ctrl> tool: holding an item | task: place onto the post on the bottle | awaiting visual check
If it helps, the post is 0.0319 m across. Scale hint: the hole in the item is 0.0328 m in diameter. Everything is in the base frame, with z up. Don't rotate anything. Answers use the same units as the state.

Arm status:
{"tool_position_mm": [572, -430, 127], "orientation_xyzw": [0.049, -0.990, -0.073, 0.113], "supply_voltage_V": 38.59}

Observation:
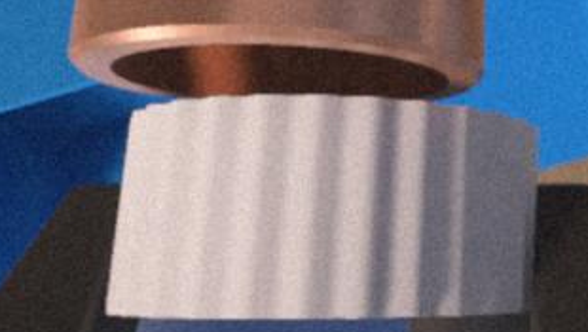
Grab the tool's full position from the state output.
[572, -430, 127]
